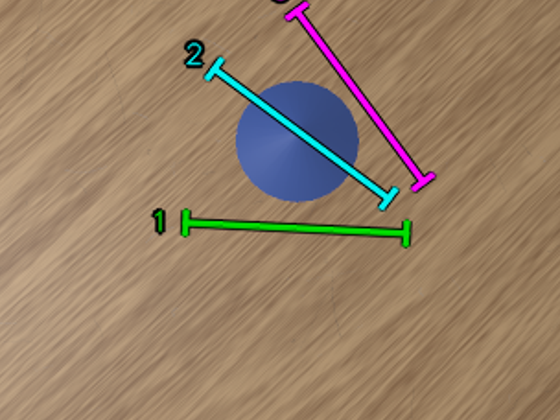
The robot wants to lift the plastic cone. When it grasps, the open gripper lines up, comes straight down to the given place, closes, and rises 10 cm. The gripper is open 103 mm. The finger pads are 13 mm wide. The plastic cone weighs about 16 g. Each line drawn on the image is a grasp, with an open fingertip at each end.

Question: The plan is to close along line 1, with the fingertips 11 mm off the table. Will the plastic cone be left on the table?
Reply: Yes
